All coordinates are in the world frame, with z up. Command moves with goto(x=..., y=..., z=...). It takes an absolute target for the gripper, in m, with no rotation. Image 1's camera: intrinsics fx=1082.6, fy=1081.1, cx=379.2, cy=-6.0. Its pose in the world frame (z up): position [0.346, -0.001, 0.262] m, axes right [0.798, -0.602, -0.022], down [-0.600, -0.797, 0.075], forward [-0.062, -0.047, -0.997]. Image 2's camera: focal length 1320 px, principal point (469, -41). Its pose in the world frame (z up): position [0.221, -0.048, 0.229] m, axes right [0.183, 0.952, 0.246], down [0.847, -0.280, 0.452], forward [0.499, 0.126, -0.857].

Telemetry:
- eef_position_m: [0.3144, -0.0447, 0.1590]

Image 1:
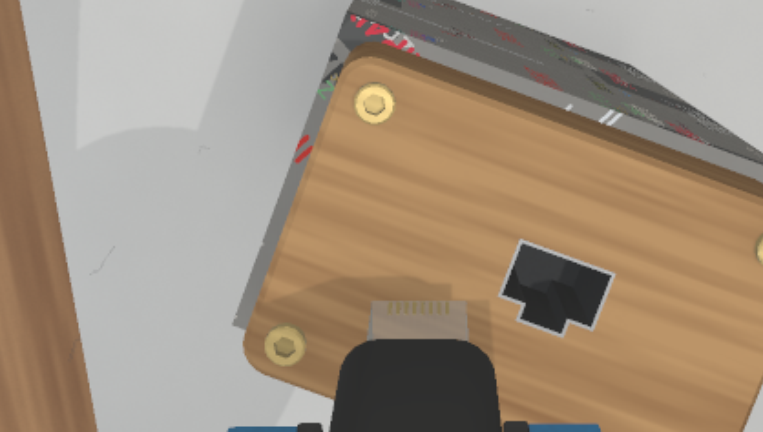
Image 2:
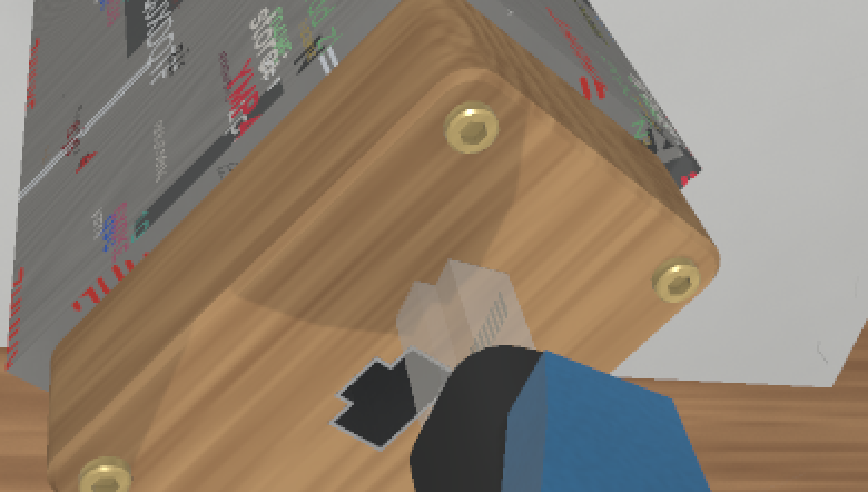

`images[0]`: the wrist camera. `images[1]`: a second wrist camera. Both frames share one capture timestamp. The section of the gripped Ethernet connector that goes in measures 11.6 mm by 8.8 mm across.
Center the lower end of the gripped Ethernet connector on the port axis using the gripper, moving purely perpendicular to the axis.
goto(x=0.3305, y=-0.0531, z=0.1590)
